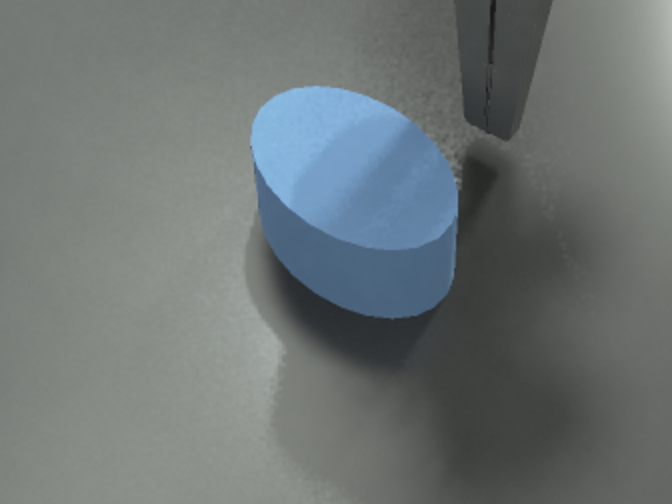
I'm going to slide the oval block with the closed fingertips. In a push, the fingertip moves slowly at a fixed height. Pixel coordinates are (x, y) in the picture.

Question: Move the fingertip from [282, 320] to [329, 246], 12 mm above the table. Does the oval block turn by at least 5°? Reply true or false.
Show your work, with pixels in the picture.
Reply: In the picture, it goes mostly up.
The center of mass is at [353, 200]. Projected to the push's height, it's at [354, 208].
The push's line passes through the center of mass.
Pushing up, through the center of mass, slides it with almost no turn.
Answer: false
